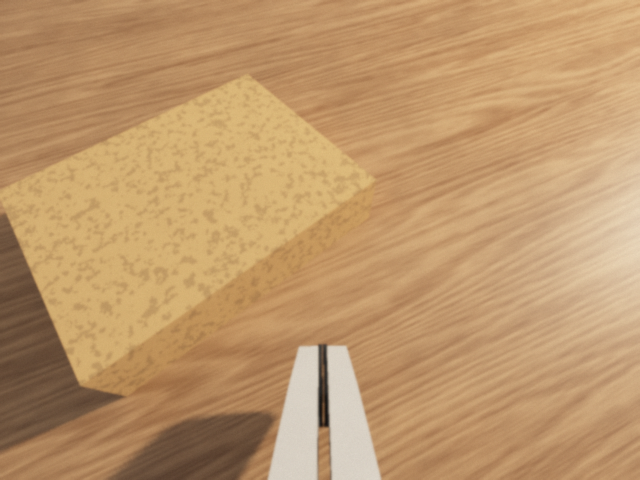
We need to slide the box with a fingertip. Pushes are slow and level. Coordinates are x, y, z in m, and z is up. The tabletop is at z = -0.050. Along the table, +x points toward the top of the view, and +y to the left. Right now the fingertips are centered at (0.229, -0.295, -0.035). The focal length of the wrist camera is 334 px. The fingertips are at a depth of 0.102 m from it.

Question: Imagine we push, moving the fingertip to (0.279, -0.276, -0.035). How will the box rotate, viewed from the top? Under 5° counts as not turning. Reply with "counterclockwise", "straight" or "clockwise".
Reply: counterclockwise
